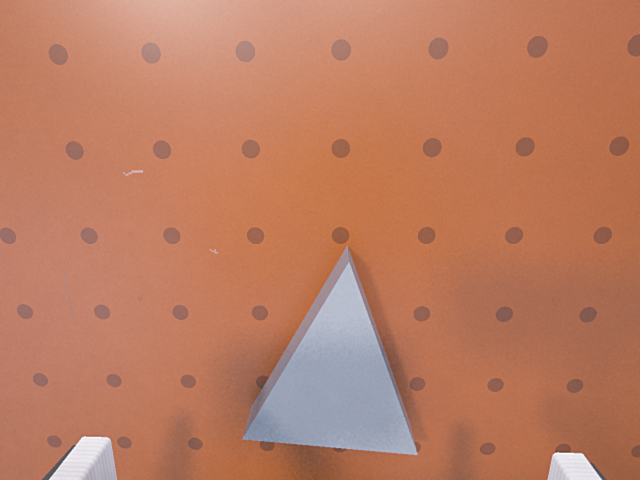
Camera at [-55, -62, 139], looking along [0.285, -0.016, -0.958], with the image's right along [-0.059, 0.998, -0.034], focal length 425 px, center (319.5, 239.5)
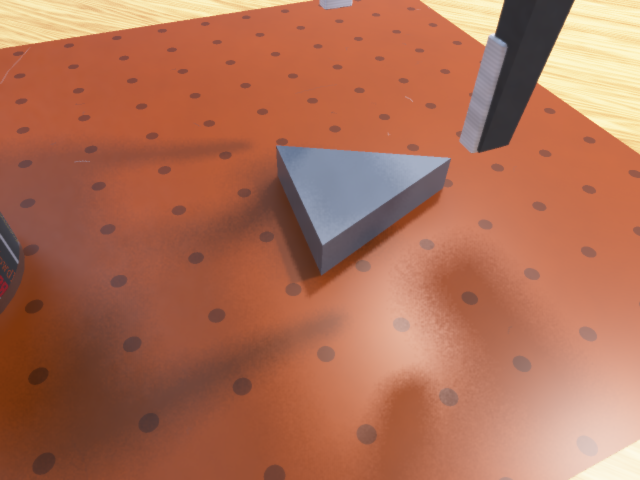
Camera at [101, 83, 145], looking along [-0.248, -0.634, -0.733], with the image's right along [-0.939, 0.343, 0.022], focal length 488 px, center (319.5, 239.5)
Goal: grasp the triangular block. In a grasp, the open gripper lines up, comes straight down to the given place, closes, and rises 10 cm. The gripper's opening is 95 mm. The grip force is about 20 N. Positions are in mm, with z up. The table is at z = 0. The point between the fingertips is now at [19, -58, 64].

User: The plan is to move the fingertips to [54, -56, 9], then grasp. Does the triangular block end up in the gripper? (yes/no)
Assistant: yes

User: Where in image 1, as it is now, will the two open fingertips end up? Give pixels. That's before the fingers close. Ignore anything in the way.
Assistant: [202, 420] and [461, 429]

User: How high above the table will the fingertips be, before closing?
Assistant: 9 mm
